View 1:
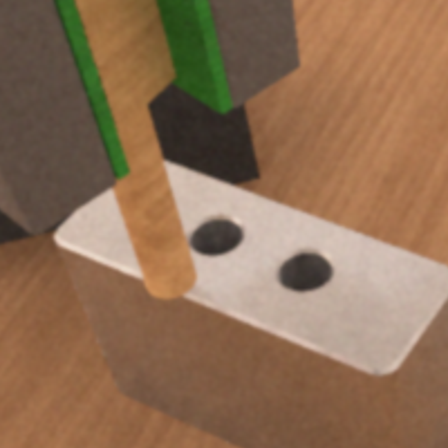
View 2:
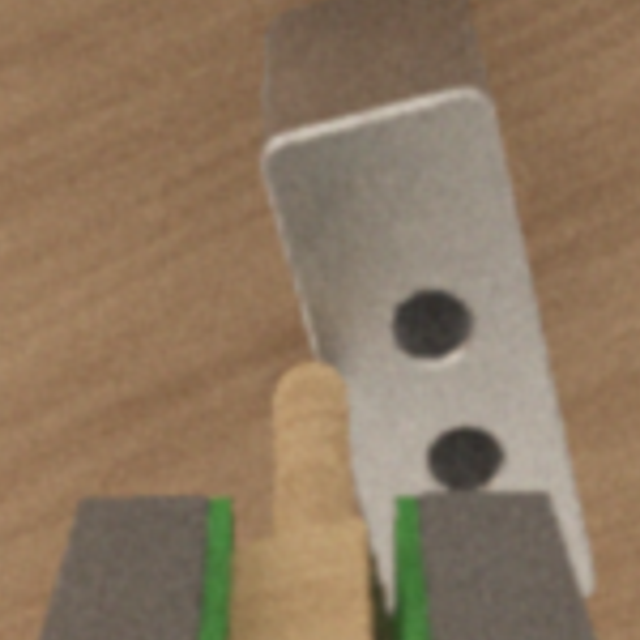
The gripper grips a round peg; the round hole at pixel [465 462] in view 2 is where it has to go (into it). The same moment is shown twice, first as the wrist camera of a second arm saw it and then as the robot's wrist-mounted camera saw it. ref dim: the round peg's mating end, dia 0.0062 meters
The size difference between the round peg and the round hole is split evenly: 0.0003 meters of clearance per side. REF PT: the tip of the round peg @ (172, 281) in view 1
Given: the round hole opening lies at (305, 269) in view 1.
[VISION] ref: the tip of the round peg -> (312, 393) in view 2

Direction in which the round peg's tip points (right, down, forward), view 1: [0.01, 0.64, 0.77]
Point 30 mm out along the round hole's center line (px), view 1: (268, 76)
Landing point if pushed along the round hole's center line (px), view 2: (312, 378)
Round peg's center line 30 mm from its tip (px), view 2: (314, 592)
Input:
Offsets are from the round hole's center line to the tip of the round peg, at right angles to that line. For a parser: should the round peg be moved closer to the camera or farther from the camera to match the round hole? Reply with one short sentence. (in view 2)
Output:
It should be moved farther from the camera.
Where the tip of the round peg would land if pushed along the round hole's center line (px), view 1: (176, 296)
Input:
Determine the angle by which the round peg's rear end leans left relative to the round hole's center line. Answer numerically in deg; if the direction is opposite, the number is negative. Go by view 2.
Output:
0
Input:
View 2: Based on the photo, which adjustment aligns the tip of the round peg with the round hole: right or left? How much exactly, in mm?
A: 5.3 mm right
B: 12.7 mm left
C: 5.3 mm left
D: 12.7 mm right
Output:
D
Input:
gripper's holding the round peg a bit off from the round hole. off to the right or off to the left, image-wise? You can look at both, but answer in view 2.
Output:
to the left
